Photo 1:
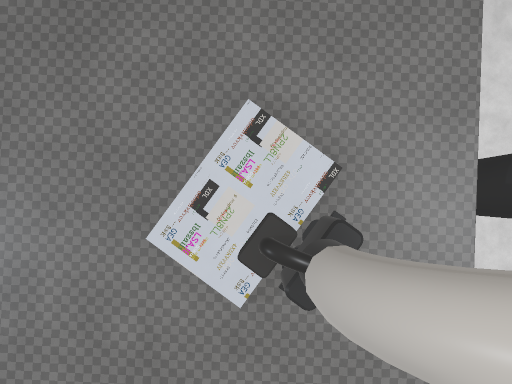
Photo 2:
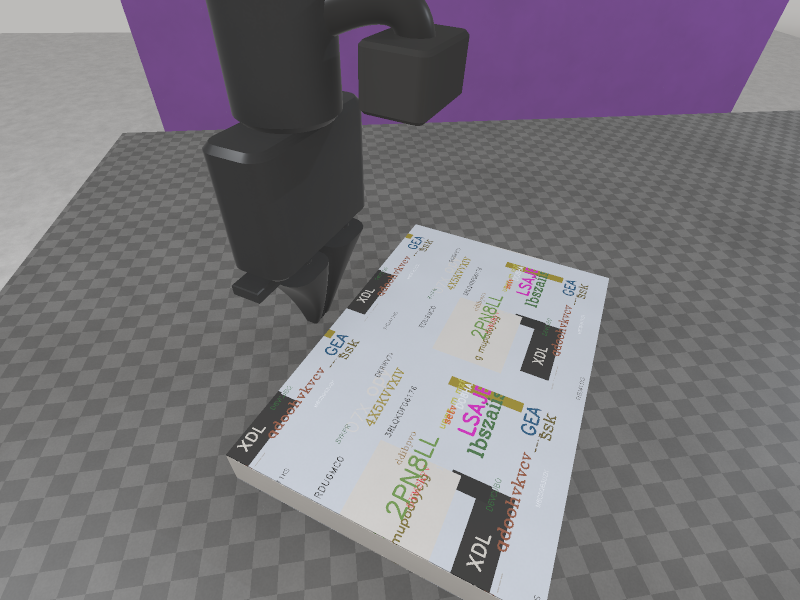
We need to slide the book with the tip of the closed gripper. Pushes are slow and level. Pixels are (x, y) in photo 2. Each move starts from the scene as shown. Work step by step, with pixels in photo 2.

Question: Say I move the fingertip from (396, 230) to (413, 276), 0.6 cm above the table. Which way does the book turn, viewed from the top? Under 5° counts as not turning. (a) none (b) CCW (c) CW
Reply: Center of mass: (453, 361)
Looking along the push, its line passes 0.2 cm right of the center of mass.
The fingertip meets that side 52° from head-on, so it slides along it, and the force ends up left of the center of mass.
That turns it clockwise.
Answer: c

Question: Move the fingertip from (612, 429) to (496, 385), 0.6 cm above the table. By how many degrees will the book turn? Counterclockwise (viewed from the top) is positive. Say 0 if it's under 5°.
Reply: Center of mass: (453, 361)
Looking along the push, its line passes 0.1 cm left of the center of mass.
That leaves almost no lever to turn it.
Answer: 0

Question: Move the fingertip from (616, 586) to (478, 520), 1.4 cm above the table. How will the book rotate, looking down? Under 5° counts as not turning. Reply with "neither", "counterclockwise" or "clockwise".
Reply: Center of mass: (453, 361)
Looking along the push, its line passes 7.3 cm left of the center of mass.
Pushing on the left turns it clockwise.
Answer: clockwise

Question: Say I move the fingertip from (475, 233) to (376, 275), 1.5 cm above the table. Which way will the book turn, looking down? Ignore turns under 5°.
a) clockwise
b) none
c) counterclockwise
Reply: Center of mass: (453, 361)
Looking along the push, its line passes 7.9 cm right of the center of mass.
Pushing on the right turns it counterclockwise.
Answer: c

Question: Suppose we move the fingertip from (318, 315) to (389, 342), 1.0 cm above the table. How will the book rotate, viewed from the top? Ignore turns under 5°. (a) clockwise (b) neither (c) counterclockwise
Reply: Center of mass: (453, 361)
Looking along the push, its line passes 0.2 cm right of the center of mass.
That leaves almost no lever to turn it.
Answer: b

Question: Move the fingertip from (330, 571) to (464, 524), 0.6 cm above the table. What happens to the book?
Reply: Center of mass: (453, 361)
Looking along the push, its line passes 7.6 cm right of the center of mass.
Pushing on the right turns it counterclockwise.
Answer: It slides, and turns counterclockwise by about 15° (seen from above).
